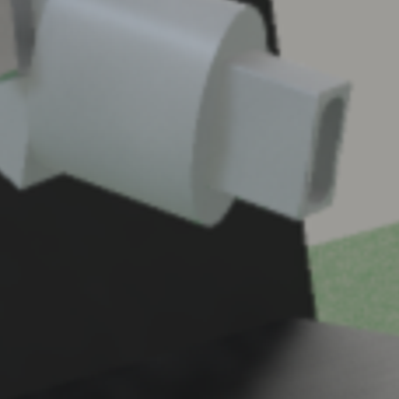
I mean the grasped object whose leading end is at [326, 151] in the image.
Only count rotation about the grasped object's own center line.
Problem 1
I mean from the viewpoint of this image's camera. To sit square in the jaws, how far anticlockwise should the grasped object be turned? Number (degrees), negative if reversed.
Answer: -5
